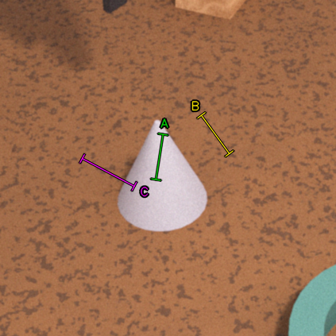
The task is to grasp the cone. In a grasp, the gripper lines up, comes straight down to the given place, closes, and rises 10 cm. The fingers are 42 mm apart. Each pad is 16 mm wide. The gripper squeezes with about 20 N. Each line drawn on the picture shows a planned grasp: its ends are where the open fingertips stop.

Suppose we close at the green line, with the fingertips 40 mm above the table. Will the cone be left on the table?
No
